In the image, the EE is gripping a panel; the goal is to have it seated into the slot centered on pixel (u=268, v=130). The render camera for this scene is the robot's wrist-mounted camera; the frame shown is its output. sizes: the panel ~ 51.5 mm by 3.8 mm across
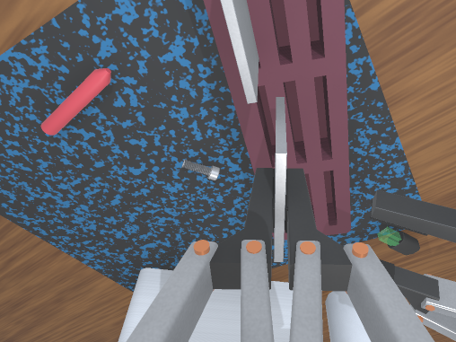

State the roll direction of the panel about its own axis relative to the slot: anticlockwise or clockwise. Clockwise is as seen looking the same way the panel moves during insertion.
clockwise
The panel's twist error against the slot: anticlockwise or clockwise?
The twist error is clockwise.
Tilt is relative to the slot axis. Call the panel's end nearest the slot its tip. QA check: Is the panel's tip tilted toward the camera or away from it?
The tip is tilted 10° away from the camera.
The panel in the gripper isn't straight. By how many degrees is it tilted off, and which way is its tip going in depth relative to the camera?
10°, tip away from the camera
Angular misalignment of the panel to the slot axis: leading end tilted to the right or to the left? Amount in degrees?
right, 1°
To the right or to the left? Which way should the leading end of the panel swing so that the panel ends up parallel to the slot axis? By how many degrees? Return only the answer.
left, 1°
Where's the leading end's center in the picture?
(279, 145)
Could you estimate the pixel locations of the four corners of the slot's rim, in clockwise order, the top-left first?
(252, 87), (264, 85), (281, 166), (272, 167)
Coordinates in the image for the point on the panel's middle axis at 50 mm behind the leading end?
(279, 213)
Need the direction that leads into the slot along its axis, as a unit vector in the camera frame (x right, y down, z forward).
[-0.02, -0.65, 0.76]
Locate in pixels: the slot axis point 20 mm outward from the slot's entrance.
(268, 155)
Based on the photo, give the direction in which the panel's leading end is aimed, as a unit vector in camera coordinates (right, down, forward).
[0.01, -0.51, 0.86]
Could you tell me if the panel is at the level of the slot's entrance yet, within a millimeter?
no
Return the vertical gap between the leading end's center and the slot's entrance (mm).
13 mm
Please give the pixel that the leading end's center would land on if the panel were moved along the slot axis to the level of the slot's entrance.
(278, 129)
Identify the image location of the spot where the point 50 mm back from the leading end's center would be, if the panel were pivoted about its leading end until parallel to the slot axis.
(283, 229)
